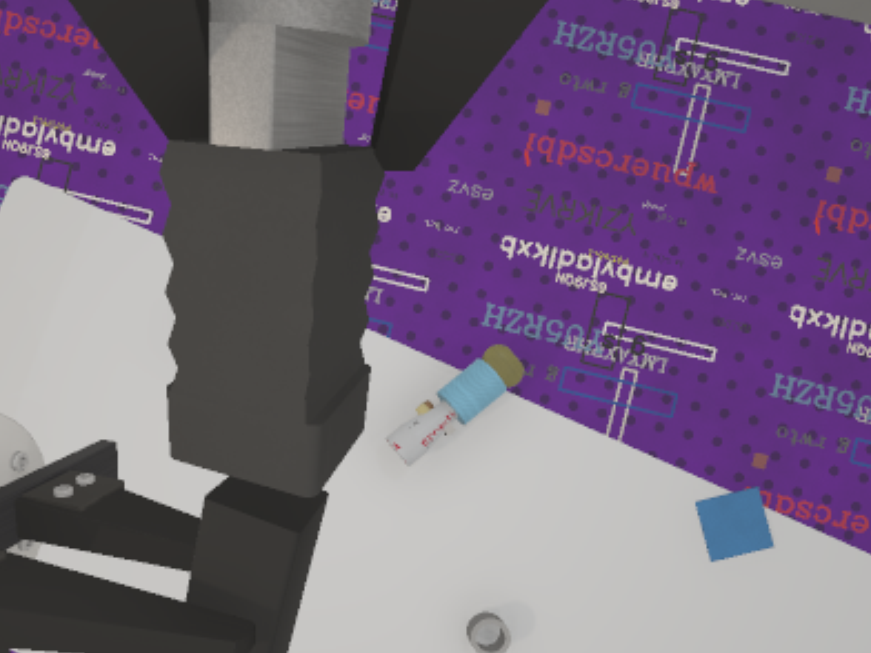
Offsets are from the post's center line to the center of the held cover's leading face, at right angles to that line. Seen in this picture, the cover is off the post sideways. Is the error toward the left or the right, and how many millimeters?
Toward the left, 1.5 mm

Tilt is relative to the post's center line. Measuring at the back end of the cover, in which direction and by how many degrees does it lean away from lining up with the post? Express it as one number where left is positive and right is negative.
+8.7°

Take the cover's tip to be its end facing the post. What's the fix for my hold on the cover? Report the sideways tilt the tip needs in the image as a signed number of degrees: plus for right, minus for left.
-8.7°

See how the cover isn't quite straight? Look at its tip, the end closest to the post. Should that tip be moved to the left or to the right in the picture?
Left

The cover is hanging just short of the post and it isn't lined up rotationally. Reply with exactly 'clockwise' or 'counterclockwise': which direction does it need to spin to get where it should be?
counterclockwise

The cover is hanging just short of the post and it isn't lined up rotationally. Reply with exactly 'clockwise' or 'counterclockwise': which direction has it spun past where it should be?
clockwise

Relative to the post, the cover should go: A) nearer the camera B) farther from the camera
B

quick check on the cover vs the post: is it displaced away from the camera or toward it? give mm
toward the camera, 4.9 mm

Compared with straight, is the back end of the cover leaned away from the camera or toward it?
Toward the camera

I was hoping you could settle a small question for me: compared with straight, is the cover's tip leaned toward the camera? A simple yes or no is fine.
No

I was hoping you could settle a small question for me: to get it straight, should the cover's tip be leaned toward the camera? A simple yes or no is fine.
Yes

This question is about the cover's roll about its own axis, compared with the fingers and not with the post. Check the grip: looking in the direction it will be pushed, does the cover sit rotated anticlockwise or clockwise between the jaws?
It sits rotated clockwise between the jaws.

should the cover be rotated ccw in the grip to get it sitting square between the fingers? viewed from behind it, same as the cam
yes
